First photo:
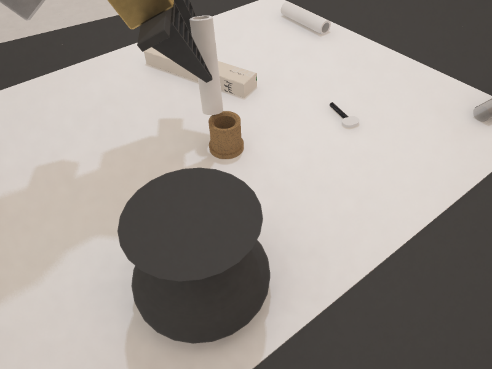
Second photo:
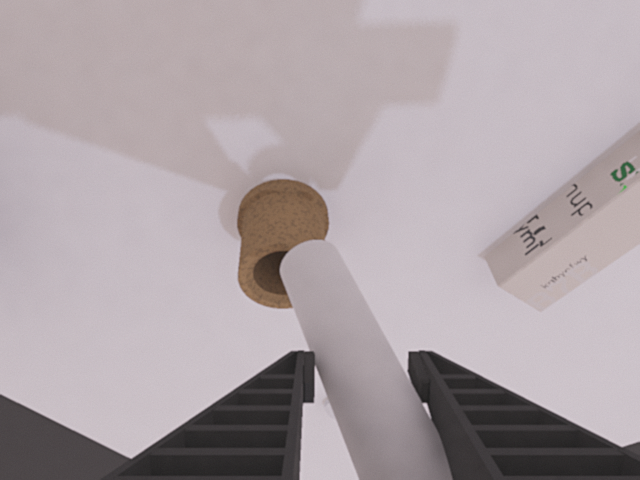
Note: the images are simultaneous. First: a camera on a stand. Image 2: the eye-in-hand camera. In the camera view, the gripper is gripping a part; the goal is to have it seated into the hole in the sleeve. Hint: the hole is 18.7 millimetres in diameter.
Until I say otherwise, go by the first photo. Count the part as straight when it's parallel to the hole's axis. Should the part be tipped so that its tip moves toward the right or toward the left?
Its tip should move toward the left.
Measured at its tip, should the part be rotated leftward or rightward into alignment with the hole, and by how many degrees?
Leftward, 1.6°
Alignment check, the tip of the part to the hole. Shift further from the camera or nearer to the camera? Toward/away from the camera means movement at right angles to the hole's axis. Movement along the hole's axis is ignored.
nearer
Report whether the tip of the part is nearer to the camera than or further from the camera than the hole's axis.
further
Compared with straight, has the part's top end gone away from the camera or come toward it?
Away
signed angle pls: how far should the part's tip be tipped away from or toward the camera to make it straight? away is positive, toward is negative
+14.6°
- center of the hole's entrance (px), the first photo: [224, 120]
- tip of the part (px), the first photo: [212, 111]
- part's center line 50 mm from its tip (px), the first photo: [205, 52]
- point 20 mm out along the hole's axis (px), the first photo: [223, 101]
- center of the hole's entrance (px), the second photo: [283, 278]
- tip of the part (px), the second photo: [310, 265]
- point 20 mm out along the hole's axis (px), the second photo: [283, 329]
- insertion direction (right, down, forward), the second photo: [-0.05, -0.64, 0.76]
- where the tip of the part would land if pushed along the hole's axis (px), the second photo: [310, 254]
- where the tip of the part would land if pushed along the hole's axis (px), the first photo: [213, 115]
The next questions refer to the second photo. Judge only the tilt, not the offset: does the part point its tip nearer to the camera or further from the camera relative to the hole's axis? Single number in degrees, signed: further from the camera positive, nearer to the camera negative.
2.2
